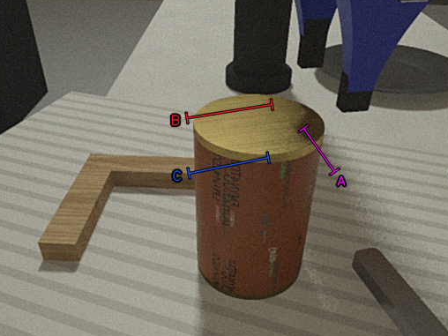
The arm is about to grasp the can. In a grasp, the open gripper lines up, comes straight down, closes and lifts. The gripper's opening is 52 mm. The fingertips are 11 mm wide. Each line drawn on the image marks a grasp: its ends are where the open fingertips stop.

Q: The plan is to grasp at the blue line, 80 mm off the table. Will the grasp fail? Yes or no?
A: Yes
